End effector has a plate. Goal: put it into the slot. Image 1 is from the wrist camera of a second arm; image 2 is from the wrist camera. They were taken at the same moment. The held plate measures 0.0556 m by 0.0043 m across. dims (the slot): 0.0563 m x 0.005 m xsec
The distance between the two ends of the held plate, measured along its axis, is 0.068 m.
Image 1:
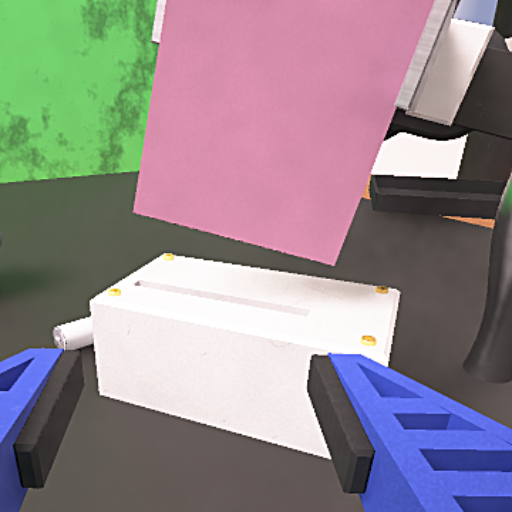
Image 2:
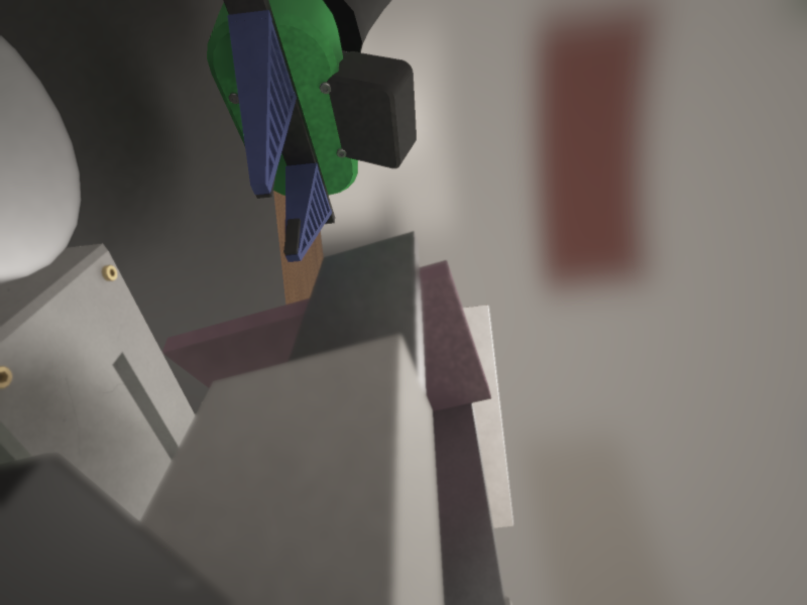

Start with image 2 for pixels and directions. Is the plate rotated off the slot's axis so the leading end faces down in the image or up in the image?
down

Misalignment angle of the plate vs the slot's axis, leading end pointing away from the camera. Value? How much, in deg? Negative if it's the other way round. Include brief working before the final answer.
If it were straight, the plate would be seen about 67° from end-on
It's seen about 57° from end-on
Its back end leans 67 - 57 = 10° closer to the camera, so its leading end points farther from the camera
Answer: +10

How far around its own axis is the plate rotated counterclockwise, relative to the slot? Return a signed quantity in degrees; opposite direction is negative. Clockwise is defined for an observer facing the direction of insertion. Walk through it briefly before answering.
Across its leading end, its midline runs from [232, 406] to [235, 392]
Matched to the slot, that would run from [231, 405] to [236, 394]
So it's rolled about 16° counterclockwise
Answer: +16

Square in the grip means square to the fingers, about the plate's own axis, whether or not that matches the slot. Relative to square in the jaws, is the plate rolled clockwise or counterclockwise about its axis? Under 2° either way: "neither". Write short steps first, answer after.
Across its leading end, its midline runs from [232, 406] to [235, 392]
Square in the fingers, that would run from [231, 405] to [236, 394]
So it's rolled about 16° counterclockwise
Answer: counterclockwise

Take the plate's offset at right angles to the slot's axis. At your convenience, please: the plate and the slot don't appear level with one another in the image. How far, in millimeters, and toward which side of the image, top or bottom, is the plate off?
Toward the top, 7.6 mm

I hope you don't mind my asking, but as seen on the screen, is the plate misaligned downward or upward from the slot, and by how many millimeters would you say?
Upward, 7.6 mm
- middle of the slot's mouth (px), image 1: [216, 296]
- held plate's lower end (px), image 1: [233, 237]
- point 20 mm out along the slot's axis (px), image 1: [218, 231]
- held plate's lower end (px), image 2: [234, 399]
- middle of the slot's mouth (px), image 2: [164, 435]
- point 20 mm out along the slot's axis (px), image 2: [235, 427]
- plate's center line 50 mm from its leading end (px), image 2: [405, 357]
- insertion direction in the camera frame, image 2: [-0.99, 0.11, 0.01]
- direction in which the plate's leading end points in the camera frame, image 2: [-0.95, 0.25, 0.17]
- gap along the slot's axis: 20.3 mm
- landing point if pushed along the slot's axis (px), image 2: [161, 407]
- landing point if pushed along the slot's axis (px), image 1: [230, 305]
